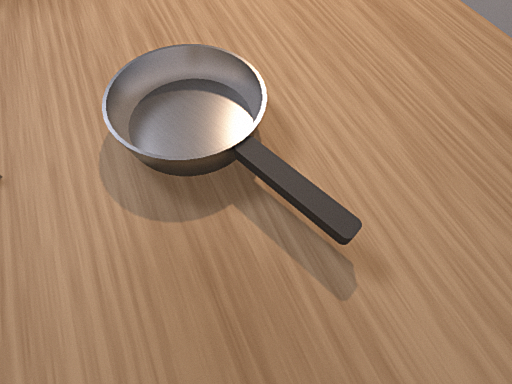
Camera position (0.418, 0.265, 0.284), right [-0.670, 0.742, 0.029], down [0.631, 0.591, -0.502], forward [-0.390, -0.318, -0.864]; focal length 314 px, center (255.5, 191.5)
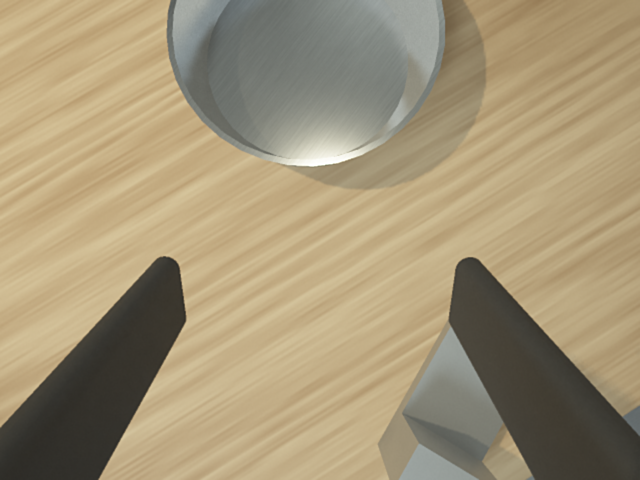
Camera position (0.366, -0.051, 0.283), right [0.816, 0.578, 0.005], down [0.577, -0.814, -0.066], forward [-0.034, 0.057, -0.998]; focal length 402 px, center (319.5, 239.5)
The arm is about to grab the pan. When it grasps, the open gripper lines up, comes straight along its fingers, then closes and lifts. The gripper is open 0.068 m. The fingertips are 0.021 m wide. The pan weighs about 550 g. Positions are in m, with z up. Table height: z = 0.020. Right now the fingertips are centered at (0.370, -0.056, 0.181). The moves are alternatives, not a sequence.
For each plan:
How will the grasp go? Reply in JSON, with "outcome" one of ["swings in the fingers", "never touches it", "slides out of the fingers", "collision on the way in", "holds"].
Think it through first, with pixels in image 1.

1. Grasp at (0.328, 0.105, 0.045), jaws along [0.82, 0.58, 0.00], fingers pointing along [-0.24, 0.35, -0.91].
Open fingertips: (177, 189) and (194, 130)
Their height above the table: 0.025 m
Way in: clear.
The fingers overlap it by 0.023 m from their tips.
Width at the pads: 0.008 m
Once gripped, the pads press on it about 10° from head-on.
Weight: about 550 g
Center of mass: (195, 118)
That's more twist than the pads can resist.
Answer: {"outcome": "swings in the fingers"}

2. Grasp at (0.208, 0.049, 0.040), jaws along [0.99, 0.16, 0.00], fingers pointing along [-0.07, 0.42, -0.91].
Open fingertips: (215, 89) and (249, 56)
Their height above the table: 0.020 m
Way in: clear.
The fingers overlap it by 0.028 m from their tips.
Width at the pads: 0.010 m
Once gripped, the pads press on it about 10° from head-on.
Weight: about 550 g
Center of mass: (195, 118)
That's more twist than the pads can resist.
Answer: {"outcome": "swings in the fingers"}
